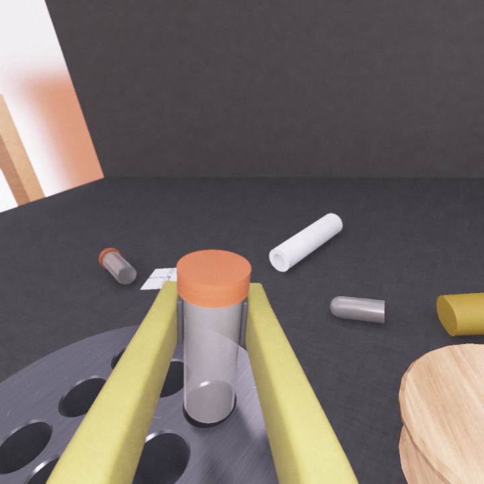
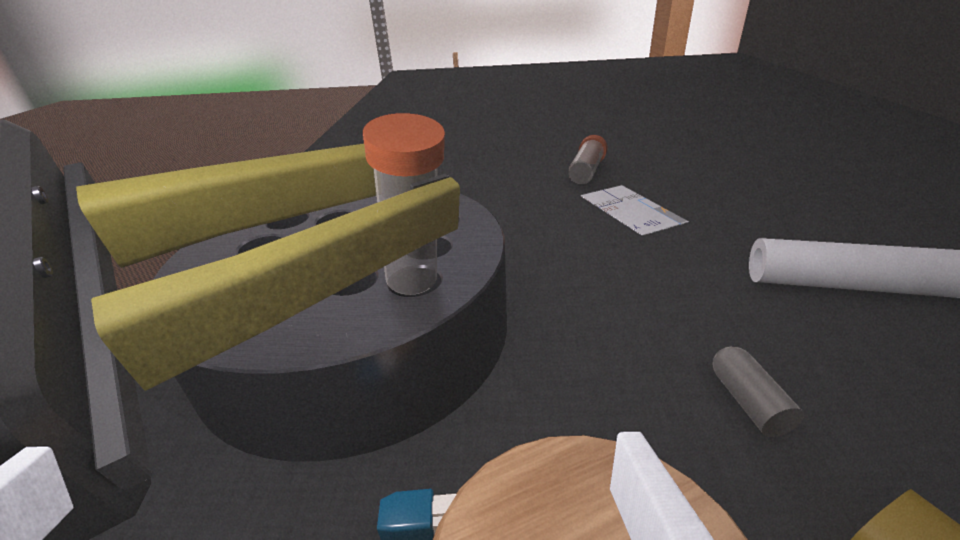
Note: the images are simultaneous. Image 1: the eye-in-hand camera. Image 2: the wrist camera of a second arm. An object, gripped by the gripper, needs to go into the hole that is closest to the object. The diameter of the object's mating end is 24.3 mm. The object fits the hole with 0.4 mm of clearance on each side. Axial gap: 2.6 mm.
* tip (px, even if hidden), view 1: (209, 401)
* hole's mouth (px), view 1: (209, 402)
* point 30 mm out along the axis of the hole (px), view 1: (196, 356)
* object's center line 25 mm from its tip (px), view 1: (210, 362)
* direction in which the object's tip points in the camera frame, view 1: [-0.07, 0.91, 0.41]
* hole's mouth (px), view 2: (415, 280)
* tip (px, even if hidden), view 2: (411, 277)
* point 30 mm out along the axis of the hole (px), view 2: (406, 225)
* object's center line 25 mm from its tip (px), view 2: (409, 237)
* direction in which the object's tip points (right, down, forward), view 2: [-0.07, 0.72, 0.69]
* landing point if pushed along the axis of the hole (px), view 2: (412, 281)
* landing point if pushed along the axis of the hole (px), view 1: (210, 405)
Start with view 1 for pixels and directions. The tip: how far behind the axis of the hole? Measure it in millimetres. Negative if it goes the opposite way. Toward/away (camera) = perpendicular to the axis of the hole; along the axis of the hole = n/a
-2
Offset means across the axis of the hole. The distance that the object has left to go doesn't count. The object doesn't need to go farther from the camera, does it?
Yes, it does.
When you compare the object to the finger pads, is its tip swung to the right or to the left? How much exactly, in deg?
0°
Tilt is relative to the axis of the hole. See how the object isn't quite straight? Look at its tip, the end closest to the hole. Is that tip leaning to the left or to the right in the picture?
Left
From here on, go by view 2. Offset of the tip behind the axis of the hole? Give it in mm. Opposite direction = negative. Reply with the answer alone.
-1
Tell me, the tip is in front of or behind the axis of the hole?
in front
